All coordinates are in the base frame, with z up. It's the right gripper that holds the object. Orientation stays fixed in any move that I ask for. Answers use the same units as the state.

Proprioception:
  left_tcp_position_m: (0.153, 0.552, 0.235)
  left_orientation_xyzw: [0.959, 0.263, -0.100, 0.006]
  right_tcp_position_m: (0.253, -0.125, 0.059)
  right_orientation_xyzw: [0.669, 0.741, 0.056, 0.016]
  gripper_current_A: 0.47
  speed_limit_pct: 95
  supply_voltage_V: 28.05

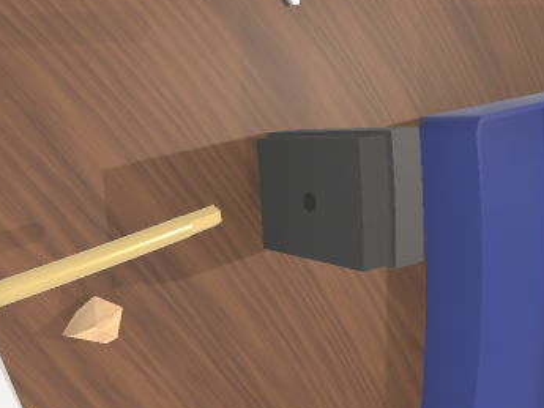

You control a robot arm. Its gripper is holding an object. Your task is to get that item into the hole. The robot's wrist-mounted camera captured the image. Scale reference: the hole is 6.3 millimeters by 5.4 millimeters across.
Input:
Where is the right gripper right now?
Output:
(0.253, -0.125, 0.059)
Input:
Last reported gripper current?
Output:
0.47 A
